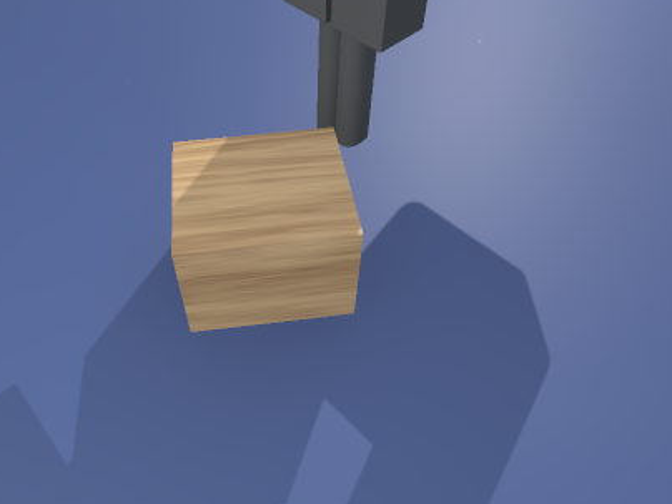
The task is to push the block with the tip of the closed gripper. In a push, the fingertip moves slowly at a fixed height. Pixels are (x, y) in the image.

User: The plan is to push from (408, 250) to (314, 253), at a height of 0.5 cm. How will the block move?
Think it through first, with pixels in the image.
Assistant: In the image, it goes mostly left.
The center of mass is at (263, 227). Projected to the push's height, it's at (265, 254).
The push's line passes through the center of mass.
Pushing left, through the center of mass, slides it with almost no turn.
Answer: It slides along with almost no turn.
